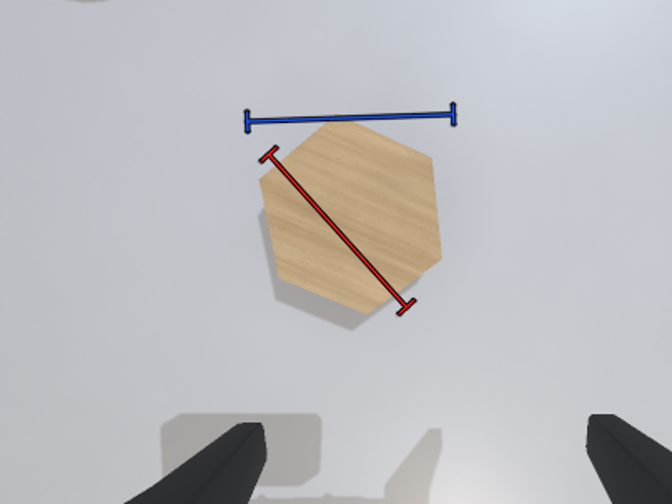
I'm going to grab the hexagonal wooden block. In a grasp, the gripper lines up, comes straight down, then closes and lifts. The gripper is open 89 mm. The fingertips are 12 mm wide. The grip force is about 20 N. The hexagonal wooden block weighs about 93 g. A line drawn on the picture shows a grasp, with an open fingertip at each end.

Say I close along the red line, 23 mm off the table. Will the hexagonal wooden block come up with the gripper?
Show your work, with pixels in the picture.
Open fingertips: (268, 154) and (406, 307)
Way in: clear.
The fingers overlap it by 12 mm from their tips.
Width at the pads: 72 mm
Once gripped, the pads press on it head-on.
Weight: about 93 g
Center of mass: (357, 217), 10 mm horizontally from the middle of where it's gripped
The pads can hold that.
Answer: Yes
